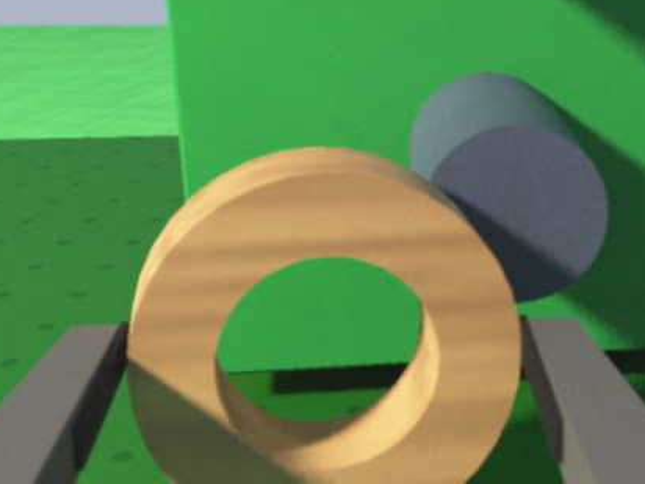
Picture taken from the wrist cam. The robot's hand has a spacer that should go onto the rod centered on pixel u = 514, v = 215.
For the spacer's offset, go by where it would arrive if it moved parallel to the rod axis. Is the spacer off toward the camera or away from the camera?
away from the camera
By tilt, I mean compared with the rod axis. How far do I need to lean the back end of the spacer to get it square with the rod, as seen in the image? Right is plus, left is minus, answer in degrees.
-7°
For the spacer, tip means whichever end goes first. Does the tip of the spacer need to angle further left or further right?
Further right
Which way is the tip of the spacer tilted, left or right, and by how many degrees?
Left, 7 degrees
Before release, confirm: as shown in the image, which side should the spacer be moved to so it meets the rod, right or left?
Right
